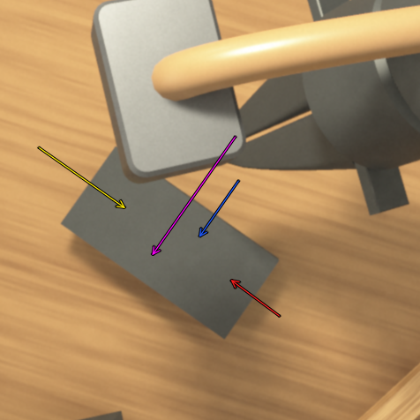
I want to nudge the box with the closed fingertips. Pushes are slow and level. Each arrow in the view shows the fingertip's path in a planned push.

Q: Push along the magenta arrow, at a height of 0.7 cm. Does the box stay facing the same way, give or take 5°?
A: No.
